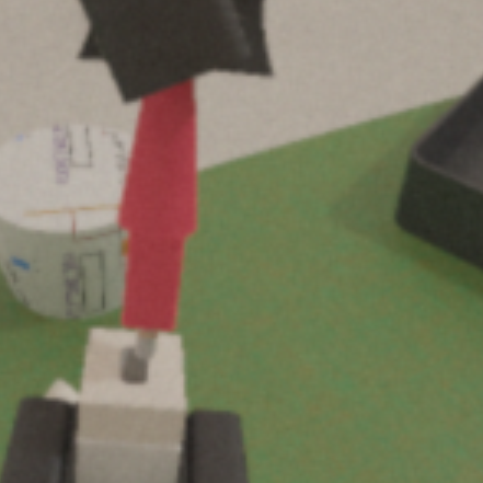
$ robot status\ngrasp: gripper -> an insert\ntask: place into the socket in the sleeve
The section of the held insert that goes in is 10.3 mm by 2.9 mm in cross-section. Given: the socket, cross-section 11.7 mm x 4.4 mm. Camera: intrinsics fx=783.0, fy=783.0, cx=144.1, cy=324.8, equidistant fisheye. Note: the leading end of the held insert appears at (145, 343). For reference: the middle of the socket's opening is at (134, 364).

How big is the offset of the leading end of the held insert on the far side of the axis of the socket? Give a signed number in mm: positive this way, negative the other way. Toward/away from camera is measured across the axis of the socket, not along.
0.1
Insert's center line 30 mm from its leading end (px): (164, 148)
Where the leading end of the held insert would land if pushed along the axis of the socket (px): (143, 364)
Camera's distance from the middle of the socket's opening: 11.9 cm
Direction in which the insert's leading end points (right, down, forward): [-0.09, 0.88, 0.46]
